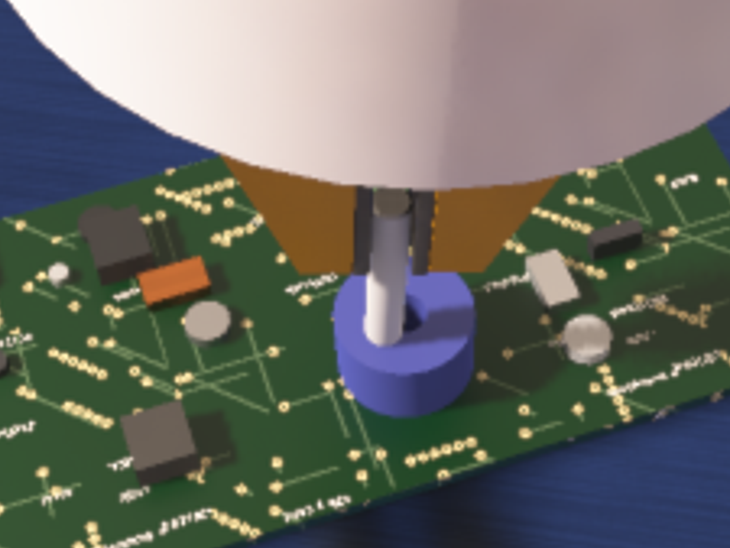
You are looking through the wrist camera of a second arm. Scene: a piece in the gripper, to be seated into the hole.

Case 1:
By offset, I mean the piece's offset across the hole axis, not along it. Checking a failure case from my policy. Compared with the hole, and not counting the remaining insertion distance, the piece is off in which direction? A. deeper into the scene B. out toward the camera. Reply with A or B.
B
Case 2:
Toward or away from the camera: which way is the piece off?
Toward the camera
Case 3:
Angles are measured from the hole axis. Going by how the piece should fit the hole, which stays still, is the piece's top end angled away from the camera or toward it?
The top end is angled 5 degrees toward the camera.
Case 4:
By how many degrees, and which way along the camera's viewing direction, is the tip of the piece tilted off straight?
5° away from the camera
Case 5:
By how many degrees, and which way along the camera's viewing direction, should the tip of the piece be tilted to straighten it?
5° toward the camera
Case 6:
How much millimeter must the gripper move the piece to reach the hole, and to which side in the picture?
3 mm to the right
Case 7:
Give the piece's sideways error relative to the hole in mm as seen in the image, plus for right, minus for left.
-3 mm
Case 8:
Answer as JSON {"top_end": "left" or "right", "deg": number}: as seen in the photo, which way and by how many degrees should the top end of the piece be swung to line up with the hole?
{"top_end": "left", "deg": 3}
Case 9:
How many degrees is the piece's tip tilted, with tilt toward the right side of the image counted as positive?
-3°
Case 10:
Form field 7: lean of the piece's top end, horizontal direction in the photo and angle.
Right, 3°
